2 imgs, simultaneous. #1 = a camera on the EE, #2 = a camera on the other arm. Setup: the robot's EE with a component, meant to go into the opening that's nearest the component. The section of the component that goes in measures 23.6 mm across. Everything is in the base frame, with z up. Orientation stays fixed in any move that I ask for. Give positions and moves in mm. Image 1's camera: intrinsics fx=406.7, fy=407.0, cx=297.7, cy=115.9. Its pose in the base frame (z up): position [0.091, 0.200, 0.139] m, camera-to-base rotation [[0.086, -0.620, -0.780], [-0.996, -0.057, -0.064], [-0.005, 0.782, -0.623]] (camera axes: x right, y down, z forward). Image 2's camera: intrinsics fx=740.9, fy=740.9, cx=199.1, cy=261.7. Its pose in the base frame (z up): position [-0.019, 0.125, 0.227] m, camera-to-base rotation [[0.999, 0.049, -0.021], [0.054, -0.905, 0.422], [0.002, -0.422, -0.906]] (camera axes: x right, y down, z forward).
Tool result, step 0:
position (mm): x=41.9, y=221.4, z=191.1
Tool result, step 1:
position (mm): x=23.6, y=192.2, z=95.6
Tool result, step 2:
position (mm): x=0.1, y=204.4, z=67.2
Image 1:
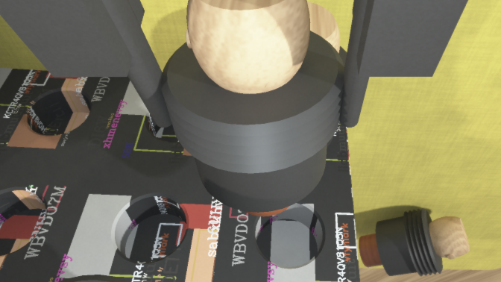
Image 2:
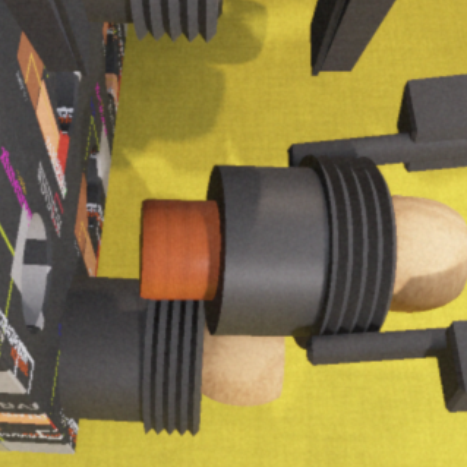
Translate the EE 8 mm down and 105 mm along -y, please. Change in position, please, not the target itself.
x=0.0, y=-105.0, z=-8.0
